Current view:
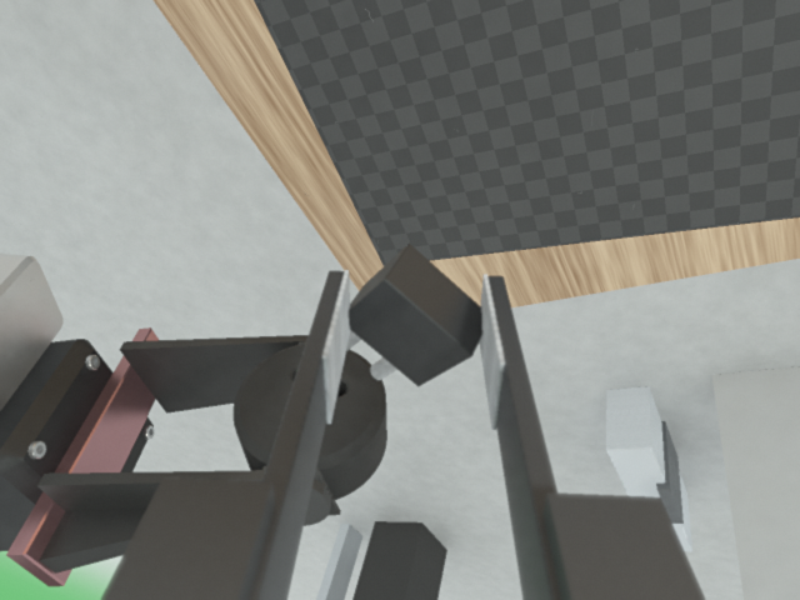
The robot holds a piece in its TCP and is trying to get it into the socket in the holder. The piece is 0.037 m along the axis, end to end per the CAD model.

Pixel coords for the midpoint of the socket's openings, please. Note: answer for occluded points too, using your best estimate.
[319, 380]

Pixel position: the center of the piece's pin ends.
[361, 357]

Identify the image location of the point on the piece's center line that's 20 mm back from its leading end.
[400, 327]

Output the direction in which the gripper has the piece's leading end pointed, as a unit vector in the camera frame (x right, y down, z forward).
[-0.52, 0.42, 0.74]

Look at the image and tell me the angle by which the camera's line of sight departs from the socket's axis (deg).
37

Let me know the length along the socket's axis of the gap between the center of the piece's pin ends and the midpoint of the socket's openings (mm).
19.7

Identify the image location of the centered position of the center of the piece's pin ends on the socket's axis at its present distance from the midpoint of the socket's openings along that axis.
[312, 336]

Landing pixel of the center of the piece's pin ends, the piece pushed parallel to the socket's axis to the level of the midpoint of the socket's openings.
[364, 400]

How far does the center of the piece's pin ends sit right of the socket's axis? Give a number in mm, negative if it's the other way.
12.2

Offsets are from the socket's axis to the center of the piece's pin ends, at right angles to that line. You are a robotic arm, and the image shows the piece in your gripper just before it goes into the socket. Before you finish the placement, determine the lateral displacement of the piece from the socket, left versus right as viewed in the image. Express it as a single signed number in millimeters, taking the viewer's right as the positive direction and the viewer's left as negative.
+12.2 mm

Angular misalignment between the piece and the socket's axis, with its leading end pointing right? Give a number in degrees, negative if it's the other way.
-28

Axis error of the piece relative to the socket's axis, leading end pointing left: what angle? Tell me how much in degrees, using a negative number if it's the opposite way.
28

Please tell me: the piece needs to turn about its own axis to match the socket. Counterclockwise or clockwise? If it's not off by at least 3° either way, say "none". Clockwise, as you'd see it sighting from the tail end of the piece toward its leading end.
none

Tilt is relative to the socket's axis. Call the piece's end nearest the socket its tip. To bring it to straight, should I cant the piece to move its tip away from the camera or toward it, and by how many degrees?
Tip toward the camera, 20°

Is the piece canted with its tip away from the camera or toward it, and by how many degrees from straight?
Tip away from the camera, 20°

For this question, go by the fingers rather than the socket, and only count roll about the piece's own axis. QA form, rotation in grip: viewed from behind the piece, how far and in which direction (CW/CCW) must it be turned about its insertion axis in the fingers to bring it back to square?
26° CCW

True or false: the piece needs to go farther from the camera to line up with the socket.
True
